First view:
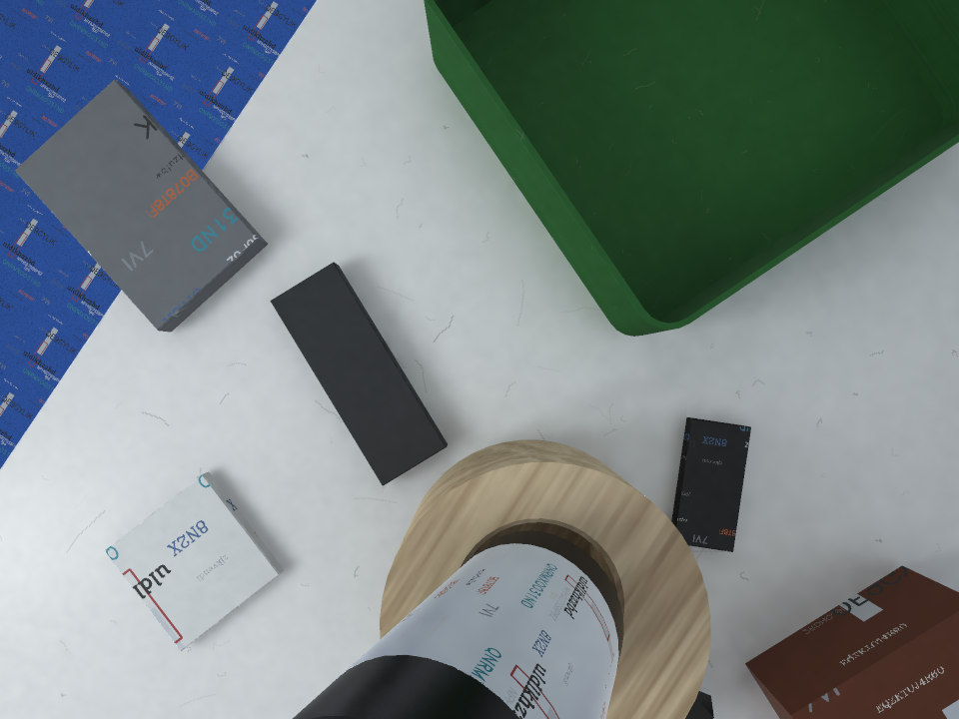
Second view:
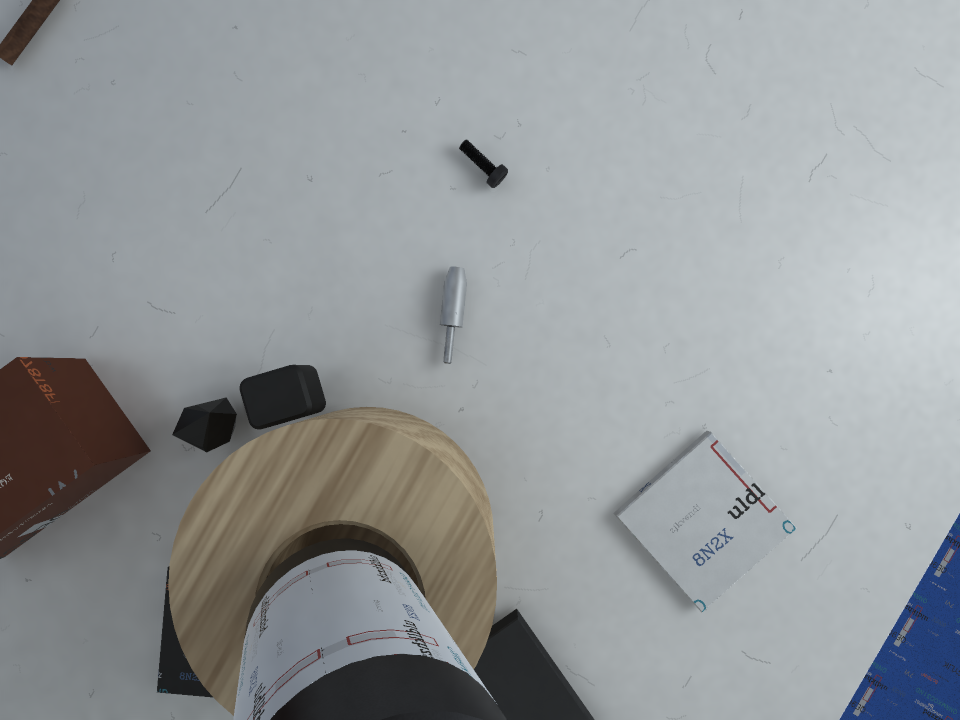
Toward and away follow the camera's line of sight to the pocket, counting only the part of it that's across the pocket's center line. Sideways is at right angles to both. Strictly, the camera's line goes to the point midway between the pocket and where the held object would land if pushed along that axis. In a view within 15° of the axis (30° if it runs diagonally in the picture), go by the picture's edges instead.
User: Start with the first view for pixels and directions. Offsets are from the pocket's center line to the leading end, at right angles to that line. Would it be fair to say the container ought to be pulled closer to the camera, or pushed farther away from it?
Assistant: pushed
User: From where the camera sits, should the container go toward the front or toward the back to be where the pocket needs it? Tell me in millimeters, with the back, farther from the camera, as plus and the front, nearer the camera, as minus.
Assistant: +1.3 mm
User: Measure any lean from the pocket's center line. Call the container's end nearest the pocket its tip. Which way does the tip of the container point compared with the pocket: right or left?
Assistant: Right
